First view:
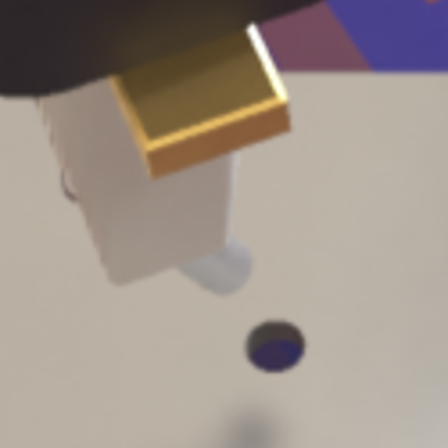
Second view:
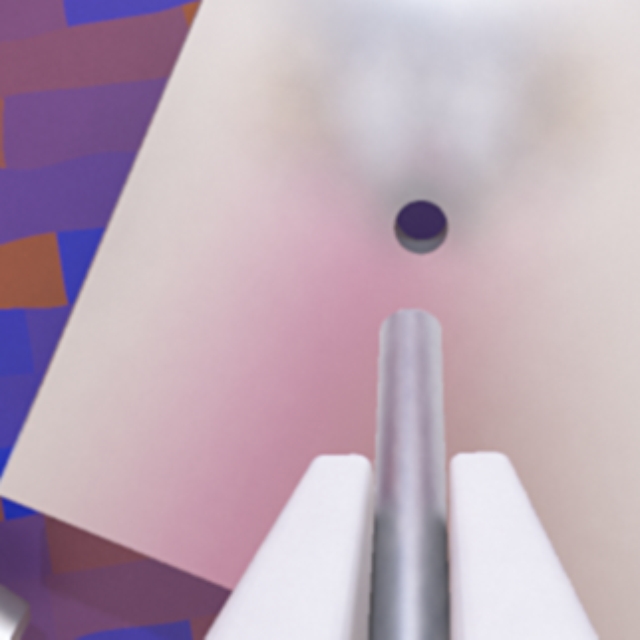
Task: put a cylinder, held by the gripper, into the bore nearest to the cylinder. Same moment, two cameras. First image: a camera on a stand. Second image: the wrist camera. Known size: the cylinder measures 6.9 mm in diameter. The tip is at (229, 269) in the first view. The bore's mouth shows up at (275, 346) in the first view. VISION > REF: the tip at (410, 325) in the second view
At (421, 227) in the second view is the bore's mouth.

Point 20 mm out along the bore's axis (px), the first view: (260, 258)
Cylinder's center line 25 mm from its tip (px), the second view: (410, 576)
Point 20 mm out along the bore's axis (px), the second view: (416, 297)
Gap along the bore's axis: 18.8 mm
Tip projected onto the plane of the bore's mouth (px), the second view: (415, 254)
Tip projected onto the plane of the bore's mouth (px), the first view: (244, 351)

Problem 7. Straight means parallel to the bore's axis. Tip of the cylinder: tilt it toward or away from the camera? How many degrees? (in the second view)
Away, 24.6°

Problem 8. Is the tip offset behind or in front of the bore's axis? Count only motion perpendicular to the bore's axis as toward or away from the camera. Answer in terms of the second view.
Behind

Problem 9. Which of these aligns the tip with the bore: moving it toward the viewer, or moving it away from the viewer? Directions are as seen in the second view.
Toward
